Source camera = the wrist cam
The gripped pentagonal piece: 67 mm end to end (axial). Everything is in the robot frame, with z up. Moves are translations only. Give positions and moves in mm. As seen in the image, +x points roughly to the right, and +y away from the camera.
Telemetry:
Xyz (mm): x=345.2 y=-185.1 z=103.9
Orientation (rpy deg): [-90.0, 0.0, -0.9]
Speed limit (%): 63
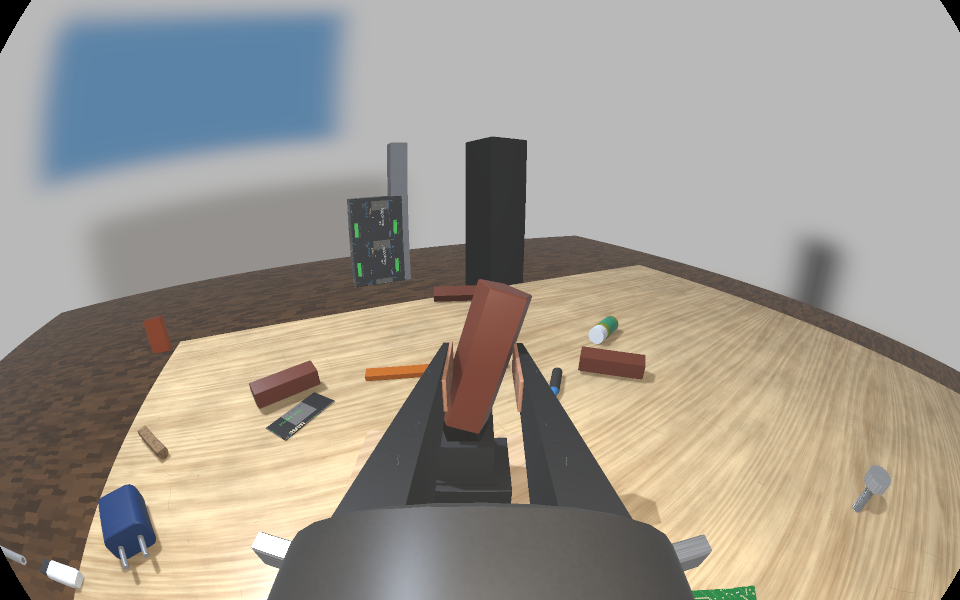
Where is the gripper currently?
x=345.2 y=-185.1 z=103.9
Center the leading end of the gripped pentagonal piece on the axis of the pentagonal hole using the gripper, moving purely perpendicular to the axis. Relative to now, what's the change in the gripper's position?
x=0.5 y=0.8 z=0.0
